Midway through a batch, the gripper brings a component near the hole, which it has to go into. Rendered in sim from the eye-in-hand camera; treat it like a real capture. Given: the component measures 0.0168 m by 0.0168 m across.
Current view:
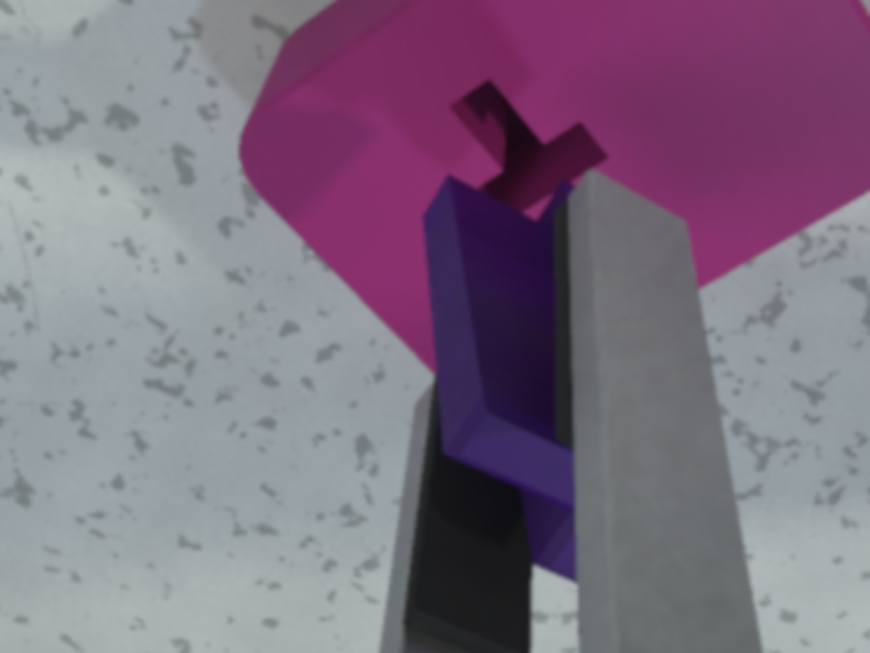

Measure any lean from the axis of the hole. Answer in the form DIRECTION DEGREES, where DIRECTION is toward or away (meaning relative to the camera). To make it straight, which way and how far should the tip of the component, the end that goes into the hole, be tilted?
toward 10
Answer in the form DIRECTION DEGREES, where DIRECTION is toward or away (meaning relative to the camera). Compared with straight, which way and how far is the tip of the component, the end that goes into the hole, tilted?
away 10
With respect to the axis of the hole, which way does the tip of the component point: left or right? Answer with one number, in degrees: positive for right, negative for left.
-7
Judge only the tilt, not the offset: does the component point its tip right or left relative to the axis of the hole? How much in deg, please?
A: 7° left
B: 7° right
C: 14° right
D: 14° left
A
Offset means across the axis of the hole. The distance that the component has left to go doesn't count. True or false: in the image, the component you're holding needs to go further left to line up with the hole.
False
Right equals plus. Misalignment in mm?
-0.7 mm
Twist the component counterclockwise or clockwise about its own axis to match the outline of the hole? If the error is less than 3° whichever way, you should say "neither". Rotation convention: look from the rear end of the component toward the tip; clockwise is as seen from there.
clockwise
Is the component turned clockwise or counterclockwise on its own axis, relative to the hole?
counterclockwise
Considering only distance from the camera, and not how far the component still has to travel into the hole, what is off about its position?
It is too close to the camera
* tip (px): [500, 226]
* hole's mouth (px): [512, 144]
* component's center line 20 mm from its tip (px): [519, 303]
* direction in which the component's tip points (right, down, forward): [-0.13, -0.38, 0.92]
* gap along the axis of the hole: 21.2 mm
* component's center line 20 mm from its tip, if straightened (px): [493, 334]
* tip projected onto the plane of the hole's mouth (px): [506, 138]
